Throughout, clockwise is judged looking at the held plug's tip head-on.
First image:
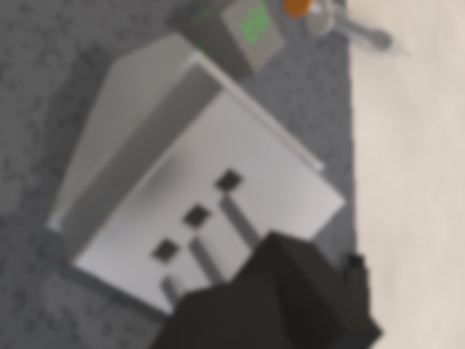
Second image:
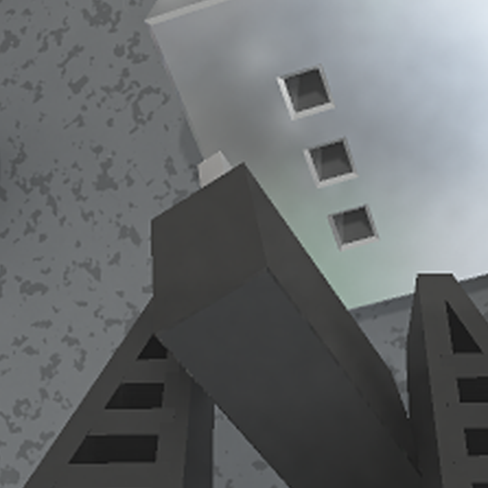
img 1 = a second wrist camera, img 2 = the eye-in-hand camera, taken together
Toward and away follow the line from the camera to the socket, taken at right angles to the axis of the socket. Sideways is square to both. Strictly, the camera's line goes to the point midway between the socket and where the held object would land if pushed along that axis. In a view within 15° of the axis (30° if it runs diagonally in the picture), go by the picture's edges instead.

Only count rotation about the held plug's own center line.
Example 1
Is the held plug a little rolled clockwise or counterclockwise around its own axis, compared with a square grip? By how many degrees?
30.0° clockwise
